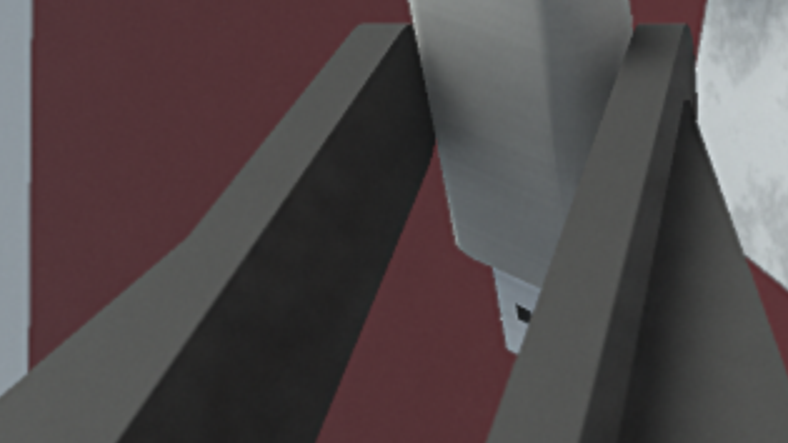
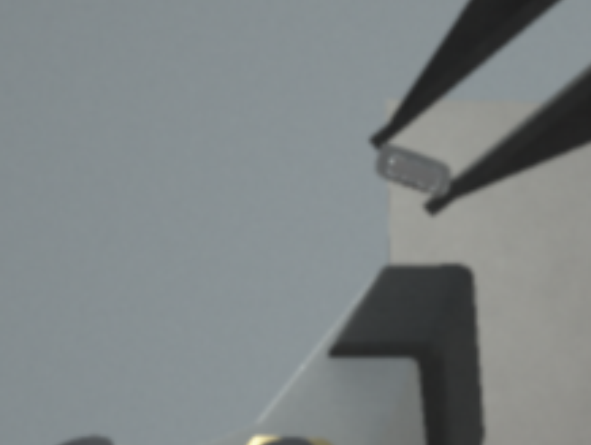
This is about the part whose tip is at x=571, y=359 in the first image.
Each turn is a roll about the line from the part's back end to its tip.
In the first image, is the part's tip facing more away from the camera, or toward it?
away

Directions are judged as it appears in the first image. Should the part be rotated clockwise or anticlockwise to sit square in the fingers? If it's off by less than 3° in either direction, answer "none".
anticlockwise

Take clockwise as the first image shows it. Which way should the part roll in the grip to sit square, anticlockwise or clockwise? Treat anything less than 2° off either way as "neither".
anticlockwise

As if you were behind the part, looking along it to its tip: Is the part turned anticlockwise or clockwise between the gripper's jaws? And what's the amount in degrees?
32° clockwise

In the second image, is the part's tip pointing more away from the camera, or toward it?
toward
